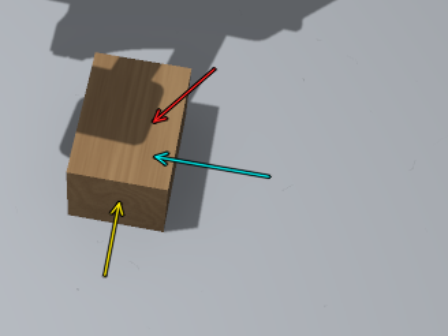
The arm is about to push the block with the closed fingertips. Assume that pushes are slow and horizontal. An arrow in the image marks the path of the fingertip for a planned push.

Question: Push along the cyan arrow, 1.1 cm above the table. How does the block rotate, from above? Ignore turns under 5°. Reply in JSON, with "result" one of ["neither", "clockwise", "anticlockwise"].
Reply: {"result": "neither"}
